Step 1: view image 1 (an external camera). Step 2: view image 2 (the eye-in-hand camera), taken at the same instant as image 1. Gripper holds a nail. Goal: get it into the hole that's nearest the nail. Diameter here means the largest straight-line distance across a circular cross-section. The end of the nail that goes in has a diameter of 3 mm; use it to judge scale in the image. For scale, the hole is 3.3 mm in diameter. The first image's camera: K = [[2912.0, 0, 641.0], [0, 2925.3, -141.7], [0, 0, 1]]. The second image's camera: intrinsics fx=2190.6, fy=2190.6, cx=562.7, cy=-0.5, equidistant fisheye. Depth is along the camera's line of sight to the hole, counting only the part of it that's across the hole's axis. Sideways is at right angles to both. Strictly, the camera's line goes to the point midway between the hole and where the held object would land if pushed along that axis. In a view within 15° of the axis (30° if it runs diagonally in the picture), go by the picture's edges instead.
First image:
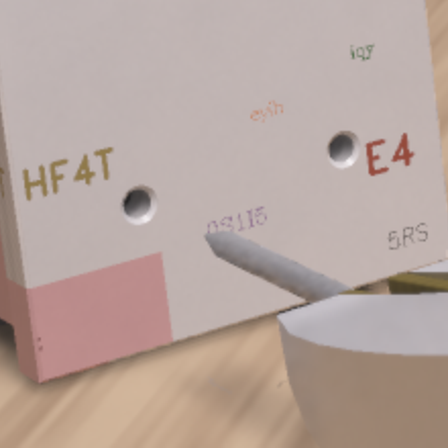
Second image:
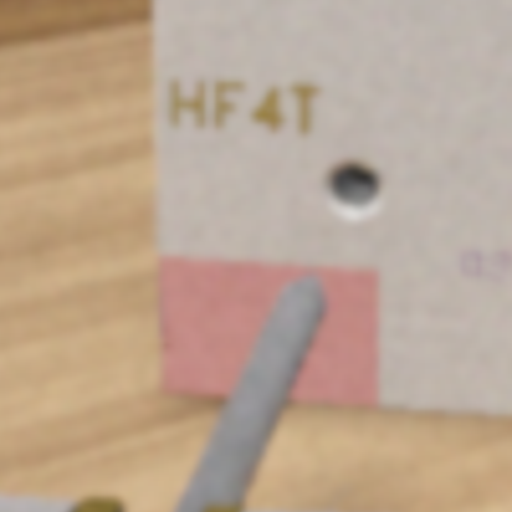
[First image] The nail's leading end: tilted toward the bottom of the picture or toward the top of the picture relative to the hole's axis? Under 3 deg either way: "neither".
neither

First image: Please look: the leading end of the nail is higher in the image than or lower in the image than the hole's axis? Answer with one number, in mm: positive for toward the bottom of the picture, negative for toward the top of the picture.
0

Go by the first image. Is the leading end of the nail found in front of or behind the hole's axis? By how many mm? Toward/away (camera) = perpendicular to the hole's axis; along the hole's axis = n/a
0 mm

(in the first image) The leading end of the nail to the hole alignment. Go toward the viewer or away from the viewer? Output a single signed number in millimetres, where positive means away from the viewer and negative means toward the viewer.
0
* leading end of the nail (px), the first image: (206, 235)
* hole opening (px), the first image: (139, 205)
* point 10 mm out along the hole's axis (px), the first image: (178, 223)
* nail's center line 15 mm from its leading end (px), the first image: (270, 266)
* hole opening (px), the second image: (353, 189)
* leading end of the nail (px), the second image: (314, 276)
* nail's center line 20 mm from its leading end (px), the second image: (252, 412)
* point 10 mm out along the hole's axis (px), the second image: (330, 239)
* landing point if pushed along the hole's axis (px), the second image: (354, 189)
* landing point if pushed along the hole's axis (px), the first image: (140, 204)
